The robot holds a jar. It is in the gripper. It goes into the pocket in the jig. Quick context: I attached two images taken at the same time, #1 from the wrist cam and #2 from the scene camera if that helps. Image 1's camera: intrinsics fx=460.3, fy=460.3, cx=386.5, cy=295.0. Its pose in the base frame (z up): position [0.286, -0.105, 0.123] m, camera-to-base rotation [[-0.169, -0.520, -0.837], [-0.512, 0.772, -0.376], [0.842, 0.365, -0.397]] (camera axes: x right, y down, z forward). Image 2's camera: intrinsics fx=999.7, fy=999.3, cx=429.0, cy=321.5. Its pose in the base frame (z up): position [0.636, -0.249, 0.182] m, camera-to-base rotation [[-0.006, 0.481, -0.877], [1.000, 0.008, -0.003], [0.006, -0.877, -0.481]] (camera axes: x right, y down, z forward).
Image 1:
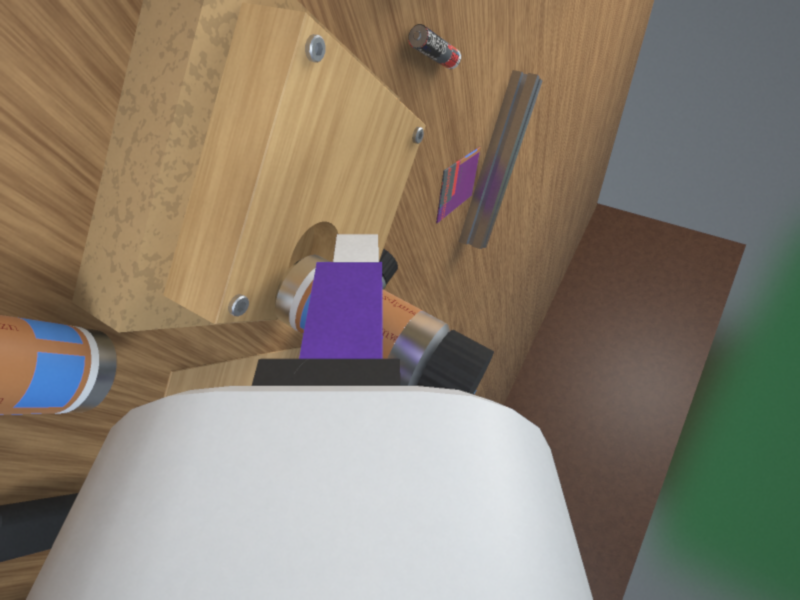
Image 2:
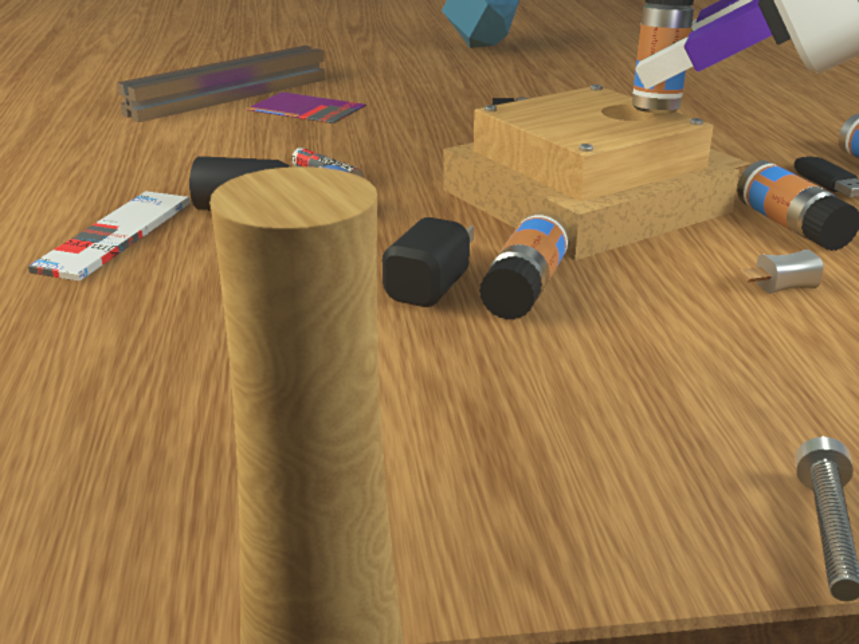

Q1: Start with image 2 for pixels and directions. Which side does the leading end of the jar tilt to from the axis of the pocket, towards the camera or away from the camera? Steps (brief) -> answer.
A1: If it were straight, the jar would be seen about 74° from end-on
It's seen about 81° from end-on
Its back end leans 81 - 74 = 7° away from the camera, so its leading end points towards the camera
=> Towards
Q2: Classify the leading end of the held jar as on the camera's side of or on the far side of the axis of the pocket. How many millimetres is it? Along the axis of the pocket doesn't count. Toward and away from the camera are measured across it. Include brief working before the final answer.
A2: Image 2: leading end at (655, 109), pocket at (628, 112)
Image 1: leading end at (296, 285), pocket at (315, 260)
Let g be the gap along the axis, d the offset away from image 2's camera, and s the offset to the right in image 2
s ≈ 12.4 mm
In image 2 it looks 2.1 mm out along the axis: 0.96 g + 0.28 d = 2.1
In image 1 it looks 9.4 mm across the axis (down is positive): 0.6 d + 0.8 s = 9.4
Solving: g = 2.4 mm, d = -0.9 mm
=> 0.9 mm to the camera's side
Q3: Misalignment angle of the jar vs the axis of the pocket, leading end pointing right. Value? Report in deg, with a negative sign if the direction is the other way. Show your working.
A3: Leading end at (655, 109)
30 mm back along its center line: (663, 43)
If it were straight, that would be at (663, 45)
The difference has a component of 0.6 px right
At about 2.24 px/mm, that's 0.6 / 2.24 = 0.3 mm
Its back end leans asin(0.3 / 30) = 1° that way, so its leading end points left
=> -1
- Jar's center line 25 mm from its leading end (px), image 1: (364, 324)
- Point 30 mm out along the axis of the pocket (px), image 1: (395, 294)
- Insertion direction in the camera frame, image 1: [-0.84, -0.36, 0.40]
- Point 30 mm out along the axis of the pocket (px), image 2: (635, 48)
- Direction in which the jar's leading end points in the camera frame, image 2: [-0.04, 0.93, 0.38]
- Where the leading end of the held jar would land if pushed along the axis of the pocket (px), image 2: (655, 115)
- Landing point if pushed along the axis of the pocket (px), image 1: (289, 282)
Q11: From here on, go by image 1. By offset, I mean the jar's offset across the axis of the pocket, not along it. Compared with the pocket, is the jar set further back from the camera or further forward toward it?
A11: Further forward
